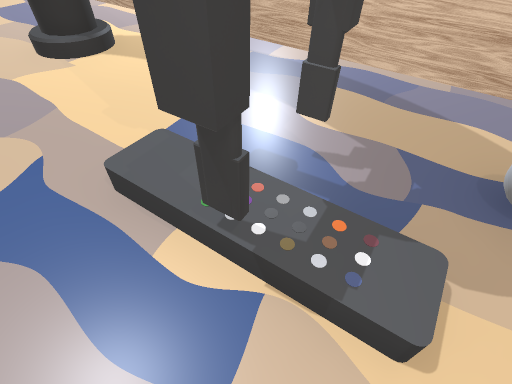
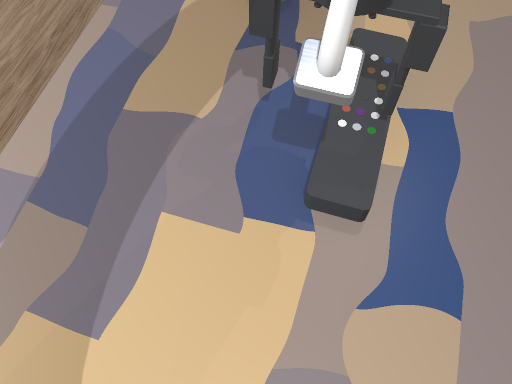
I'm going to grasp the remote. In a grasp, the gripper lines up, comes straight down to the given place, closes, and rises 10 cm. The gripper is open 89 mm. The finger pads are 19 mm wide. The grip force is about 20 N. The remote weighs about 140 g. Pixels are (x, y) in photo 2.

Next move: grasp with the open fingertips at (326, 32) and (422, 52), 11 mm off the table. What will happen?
It's held firmly, and lifts cleanly.
